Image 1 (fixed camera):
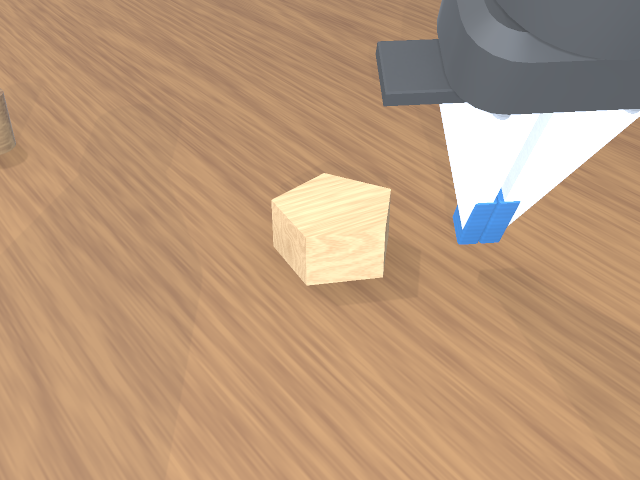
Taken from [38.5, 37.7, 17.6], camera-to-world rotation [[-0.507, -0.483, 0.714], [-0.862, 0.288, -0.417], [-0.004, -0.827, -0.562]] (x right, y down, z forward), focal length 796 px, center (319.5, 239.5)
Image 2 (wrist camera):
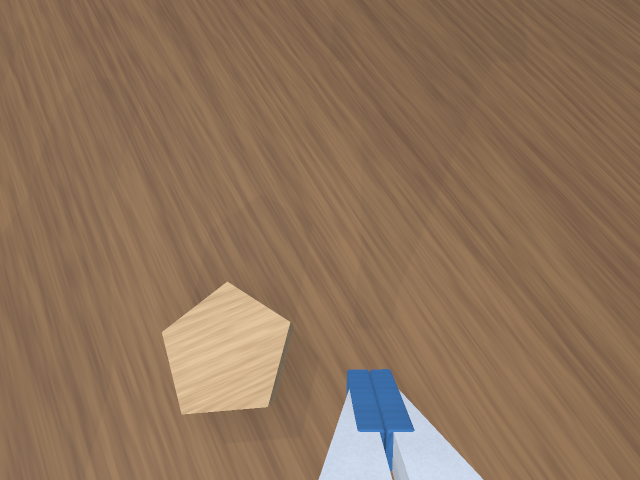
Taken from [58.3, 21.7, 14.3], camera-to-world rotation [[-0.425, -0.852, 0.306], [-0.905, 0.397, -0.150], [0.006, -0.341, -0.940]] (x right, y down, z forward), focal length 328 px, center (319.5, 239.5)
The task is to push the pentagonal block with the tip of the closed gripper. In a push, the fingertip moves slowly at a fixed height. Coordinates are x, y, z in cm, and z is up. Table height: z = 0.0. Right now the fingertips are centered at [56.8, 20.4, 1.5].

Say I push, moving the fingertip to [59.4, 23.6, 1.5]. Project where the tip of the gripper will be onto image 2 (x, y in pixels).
[259, 354]

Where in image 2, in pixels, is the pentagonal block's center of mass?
[233, 349]

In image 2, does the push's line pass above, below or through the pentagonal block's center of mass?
Through it

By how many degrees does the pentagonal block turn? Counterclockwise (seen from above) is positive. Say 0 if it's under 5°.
0
